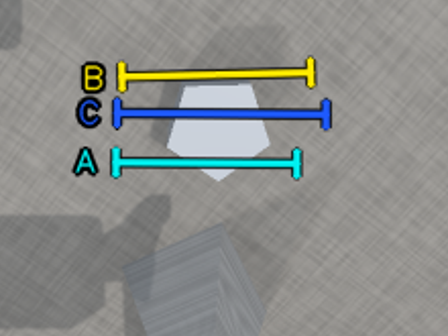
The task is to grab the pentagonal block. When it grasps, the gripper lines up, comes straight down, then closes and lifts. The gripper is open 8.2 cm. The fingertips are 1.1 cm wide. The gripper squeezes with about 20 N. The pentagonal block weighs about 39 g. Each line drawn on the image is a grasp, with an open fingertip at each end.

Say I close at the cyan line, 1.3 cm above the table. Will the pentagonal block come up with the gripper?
No.
